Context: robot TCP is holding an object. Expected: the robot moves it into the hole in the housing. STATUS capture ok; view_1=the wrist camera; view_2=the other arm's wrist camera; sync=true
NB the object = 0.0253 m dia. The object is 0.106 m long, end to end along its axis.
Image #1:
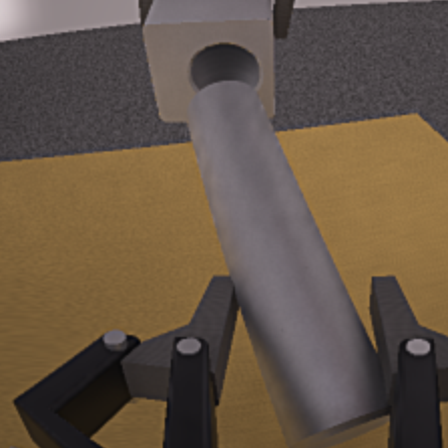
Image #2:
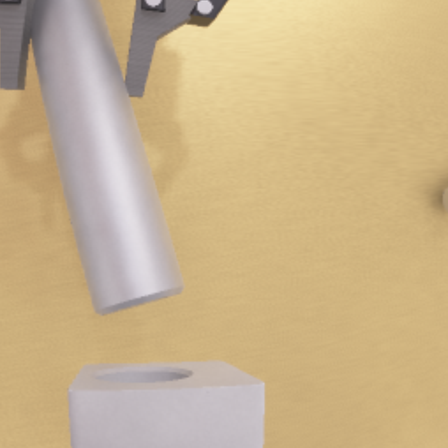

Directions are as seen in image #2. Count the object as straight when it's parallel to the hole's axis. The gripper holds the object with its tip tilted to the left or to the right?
The tip is tilted to the right.
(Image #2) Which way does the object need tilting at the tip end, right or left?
Left
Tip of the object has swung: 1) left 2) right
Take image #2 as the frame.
2
